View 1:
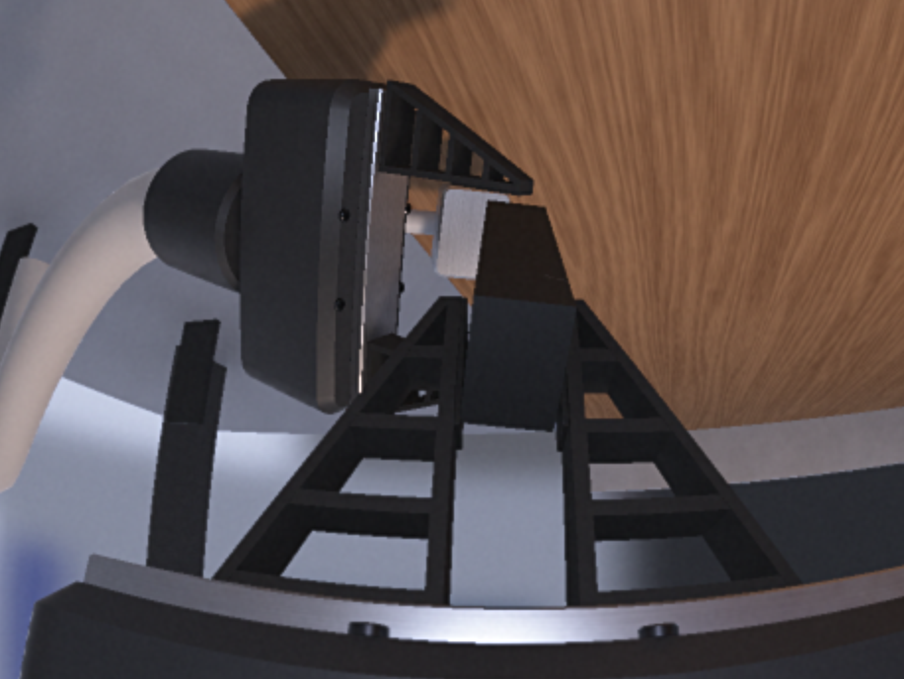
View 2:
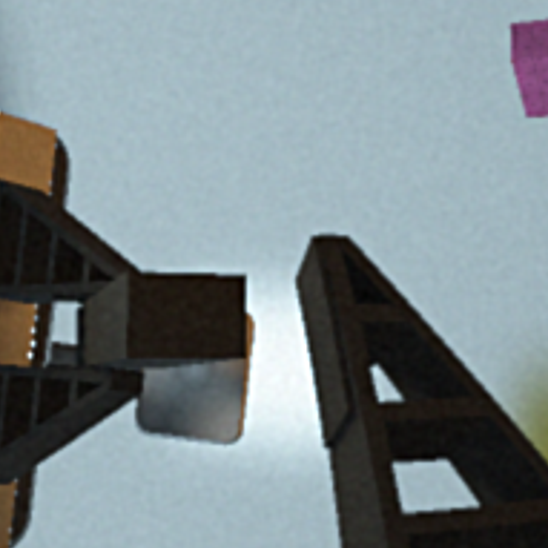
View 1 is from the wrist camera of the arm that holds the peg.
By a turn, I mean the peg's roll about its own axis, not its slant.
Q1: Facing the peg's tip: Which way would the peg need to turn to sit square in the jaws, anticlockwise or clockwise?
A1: clockwise

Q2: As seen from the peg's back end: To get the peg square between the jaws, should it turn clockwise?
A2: no

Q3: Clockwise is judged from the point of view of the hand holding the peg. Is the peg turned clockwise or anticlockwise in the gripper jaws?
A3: clockwise

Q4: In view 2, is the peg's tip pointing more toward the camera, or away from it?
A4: toward
